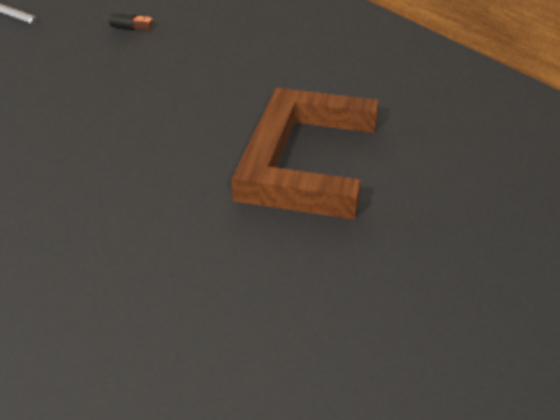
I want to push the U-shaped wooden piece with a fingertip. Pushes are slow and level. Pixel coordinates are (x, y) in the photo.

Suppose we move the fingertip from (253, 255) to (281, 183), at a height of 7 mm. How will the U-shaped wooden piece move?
It slides along with almost no turn.
